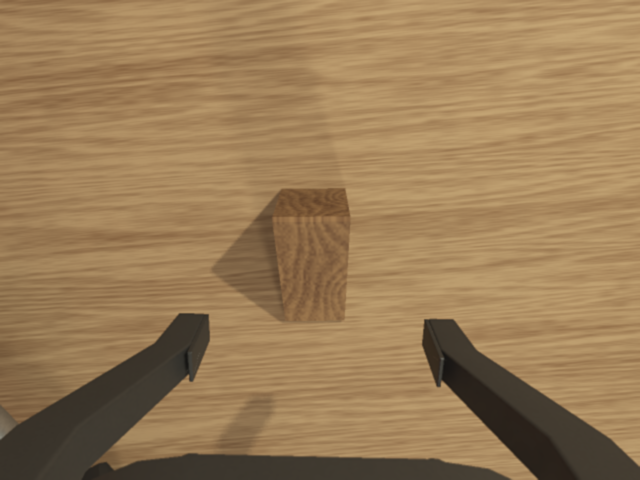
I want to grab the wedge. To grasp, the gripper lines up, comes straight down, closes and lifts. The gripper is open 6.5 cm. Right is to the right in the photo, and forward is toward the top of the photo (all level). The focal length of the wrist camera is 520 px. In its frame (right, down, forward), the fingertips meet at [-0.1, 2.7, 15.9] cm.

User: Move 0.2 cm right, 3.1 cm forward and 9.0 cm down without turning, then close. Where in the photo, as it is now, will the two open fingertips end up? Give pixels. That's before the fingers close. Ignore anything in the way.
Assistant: [249, 170] and [394, 173]

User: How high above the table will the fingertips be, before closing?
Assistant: 0.6 cm

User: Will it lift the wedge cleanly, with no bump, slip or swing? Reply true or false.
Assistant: false

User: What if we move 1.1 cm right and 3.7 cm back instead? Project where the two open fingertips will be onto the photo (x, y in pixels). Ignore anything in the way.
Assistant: [252, 429] and [450, 433]

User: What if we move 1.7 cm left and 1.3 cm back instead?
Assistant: [156, 362] and [364, 367]

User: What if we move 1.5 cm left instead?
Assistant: [160, 326] and [373, 331]

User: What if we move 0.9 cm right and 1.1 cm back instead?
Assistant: [241, 359] and [450, 364]

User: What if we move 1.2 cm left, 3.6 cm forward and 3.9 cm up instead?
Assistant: [100, 262] and [408, 269]

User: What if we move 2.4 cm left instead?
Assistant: [129, 326] and [342, 331]

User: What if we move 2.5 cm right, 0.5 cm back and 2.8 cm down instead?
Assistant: [296, 302] and [477, 306]
